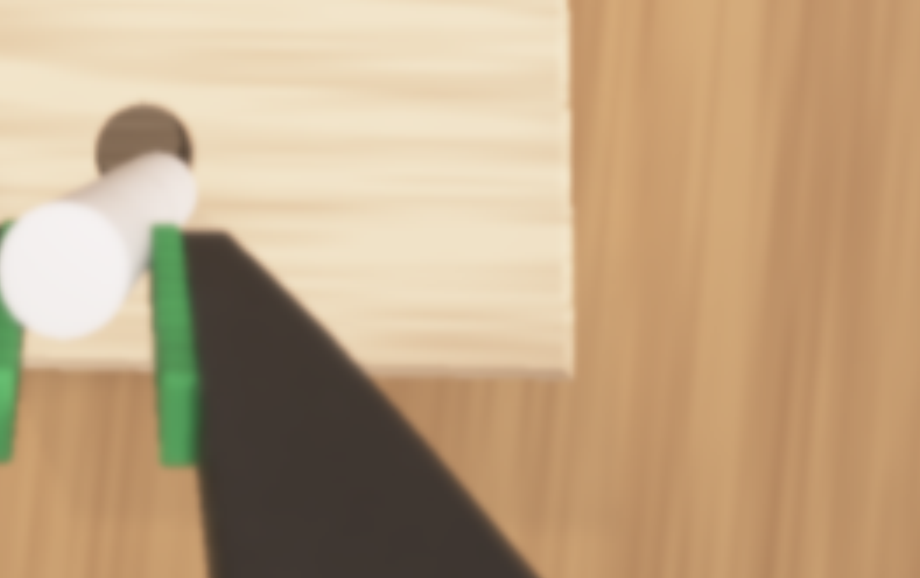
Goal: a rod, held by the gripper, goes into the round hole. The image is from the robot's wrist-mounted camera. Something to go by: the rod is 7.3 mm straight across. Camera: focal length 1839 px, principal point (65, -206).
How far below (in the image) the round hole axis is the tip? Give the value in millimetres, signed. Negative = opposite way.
3.0
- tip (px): (157, 192)
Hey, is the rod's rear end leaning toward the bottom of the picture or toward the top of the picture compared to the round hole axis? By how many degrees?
up, 1°
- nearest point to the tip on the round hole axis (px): (145, 160)
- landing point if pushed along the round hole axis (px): (153, 185)
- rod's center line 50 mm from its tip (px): (101, 238)
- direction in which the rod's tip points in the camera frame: [0.12, 0.15, 0.98]
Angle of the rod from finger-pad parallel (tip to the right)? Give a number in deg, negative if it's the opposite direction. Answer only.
6
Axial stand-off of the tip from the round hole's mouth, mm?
Hard to tell when looking along the axis: about 5 to 24 mm. A side view would settle it.
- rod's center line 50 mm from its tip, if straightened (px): (182, 252)
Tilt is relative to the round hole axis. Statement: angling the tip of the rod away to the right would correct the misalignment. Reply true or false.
false
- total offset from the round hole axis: 3.2 mm
